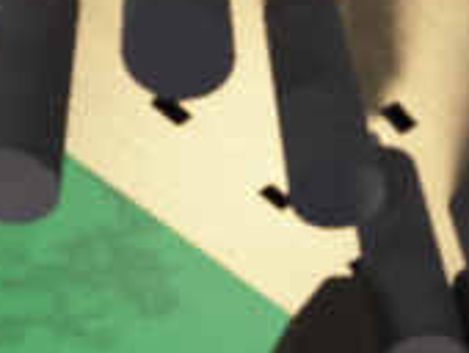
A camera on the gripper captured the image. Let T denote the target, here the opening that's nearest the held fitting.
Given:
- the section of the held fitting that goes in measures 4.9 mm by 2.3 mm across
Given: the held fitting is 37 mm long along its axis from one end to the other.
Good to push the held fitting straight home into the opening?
Not yet. Swing the held fitting's back end 5.1° farther from the camera, pivoting on its tip. Twist it 12.0° counterclockwise, as seen from its back end. Move the held fitting 3.8 mm right. Then guide it straight in.

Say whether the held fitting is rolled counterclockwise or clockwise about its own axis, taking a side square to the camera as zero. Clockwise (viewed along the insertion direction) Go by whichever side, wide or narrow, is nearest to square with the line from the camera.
counterclockwise
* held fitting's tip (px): (374, 141)
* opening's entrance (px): (398, 118)
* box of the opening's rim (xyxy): [377, 99, 420, 136]
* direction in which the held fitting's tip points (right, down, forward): [-0.04, -0.68, 0.73]
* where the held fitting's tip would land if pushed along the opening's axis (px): (370, 127)
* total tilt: 5.1°
